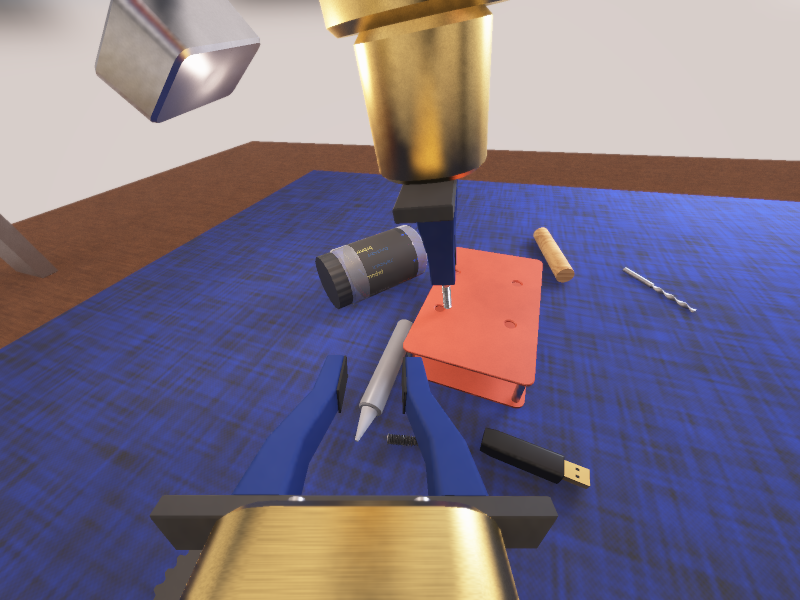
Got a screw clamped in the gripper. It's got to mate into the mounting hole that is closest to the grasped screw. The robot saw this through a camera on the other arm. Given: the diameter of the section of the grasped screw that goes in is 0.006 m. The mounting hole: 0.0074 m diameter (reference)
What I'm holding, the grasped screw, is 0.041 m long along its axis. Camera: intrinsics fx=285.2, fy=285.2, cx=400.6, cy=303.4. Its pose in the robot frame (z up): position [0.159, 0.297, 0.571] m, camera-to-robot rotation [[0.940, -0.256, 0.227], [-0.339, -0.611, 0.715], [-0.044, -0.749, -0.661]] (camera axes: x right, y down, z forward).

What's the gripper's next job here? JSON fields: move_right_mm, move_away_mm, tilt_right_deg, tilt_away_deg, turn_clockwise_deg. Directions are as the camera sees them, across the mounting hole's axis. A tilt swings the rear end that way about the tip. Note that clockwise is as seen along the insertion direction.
{"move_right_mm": -5.6, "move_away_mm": 0.4, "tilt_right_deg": 6, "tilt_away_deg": 3, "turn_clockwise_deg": 0}
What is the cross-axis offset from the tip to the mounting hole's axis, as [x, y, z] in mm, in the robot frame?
[-4.7, 3.1, 0.0]
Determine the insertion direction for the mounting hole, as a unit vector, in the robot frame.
[0.00, 0.00, -1.00]
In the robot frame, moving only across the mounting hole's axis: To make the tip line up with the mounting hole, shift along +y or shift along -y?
+y
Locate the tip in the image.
[447, 306]
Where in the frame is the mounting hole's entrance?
[439, 307]
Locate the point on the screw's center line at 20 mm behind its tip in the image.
[446, 285]
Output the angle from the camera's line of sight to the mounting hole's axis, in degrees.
48 degrees
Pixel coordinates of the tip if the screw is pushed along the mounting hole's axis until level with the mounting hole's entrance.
[447, 308]
